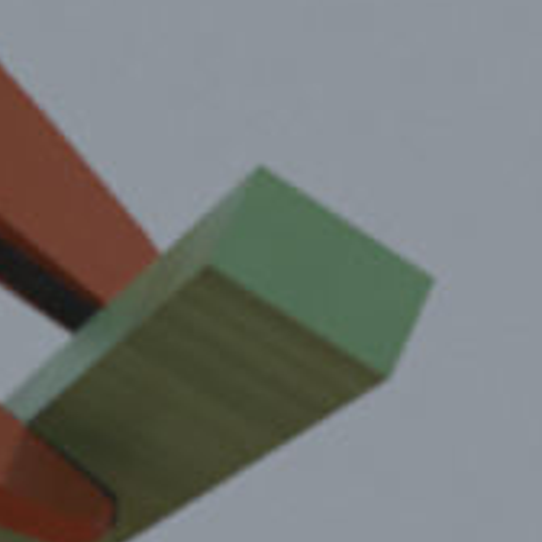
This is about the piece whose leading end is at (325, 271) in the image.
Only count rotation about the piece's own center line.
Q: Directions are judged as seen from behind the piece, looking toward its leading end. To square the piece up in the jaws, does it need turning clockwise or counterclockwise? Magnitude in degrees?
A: counterclockwise, 19°
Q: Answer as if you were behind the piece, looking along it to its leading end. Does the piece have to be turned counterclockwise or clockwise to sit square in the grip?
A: counterclockwise
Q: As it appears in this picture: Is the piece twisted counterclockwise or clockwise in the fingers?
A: counterclockwise
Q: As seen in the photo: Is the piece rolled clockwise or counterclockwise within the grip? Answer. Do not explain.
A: counterclockwise
